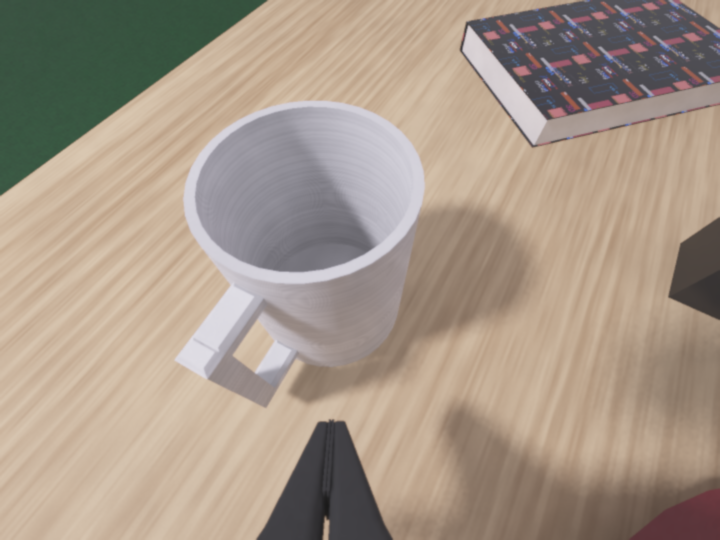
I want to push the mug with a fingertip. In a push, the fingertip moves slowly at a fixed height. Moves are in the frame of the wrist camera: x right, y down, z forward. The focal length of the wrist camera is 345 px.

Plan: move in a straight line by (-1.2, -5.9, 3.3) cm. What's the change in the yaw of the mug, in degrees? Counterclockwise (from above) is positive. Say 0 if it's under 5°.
0

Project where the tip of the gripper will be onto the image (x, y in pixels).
(310, 248)

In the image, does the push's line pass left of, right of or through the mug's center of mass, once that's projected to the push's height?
Through it
